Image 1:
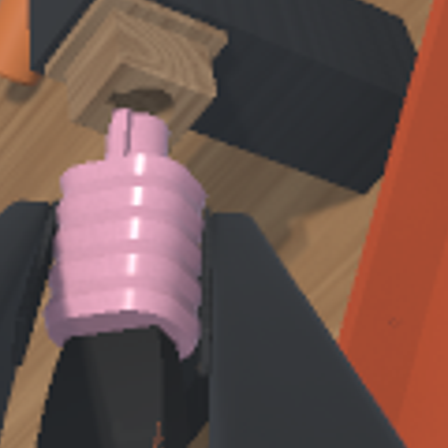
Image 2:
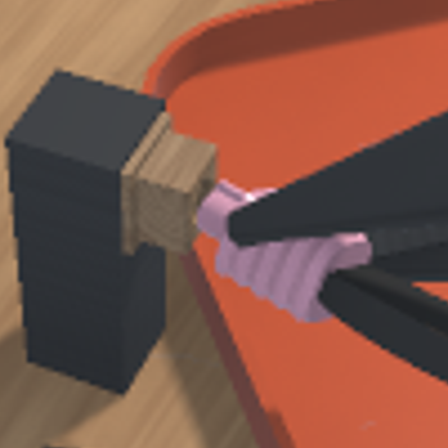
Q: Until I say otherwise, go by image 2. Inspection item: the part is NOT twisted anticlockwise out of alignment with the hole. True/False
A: True
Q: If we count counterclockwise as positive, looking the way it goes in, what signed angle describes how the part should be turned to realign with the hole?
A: 32°
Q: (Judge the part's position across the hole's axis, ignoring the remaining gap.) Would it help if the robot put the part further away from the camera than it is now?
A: Yes
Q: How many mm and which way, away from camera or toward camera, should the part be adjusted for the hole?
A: 1.1 mm away from the camera.
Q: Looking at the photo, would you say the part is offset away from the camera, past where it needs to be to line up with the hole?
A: No
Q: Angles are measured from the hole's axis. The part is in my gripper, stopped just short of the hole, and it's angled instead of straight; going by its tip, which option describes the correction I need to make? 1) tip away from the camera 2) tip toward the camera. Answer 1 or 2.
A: 2
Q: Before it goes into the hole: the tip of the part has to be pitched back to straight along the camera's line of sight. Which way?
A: Toward the lens
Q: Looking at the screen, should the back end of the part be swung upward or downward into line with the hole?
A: upward
